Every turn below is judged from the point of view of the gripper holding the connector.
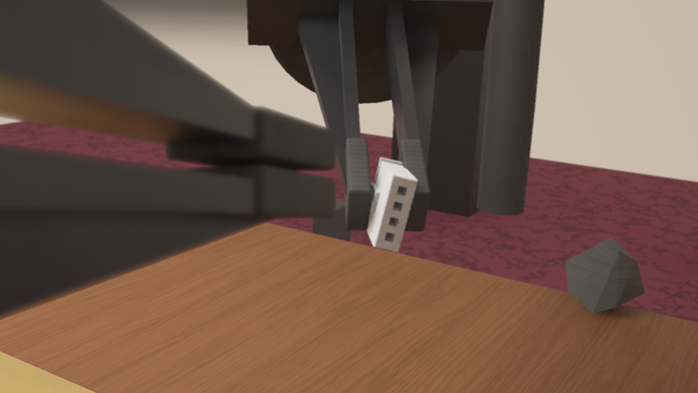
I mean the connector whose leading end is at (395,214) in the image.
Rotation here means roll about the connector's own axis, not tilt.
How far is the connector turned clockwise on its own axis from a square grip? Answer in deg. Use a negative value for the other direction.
-12
